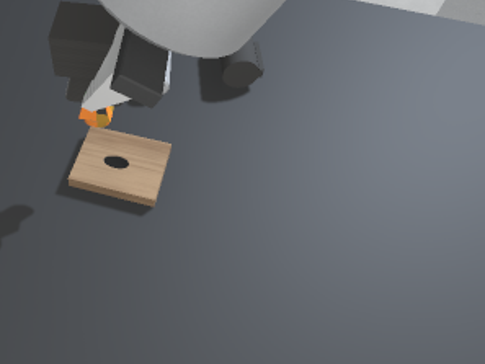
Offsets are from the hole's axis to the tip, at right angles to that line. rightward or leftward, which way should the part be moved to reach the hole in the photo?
rightward
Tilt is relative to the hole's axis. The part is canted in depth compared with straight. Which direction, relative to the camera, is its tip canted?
Away from the camera
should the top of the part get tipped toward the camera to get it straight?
no
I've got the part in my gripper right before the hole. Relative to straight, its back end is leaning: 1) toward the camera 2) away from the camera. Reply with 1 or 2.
1
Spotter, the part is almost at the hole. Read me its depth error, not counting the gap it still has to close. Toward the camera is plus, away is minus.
-1.4 mm
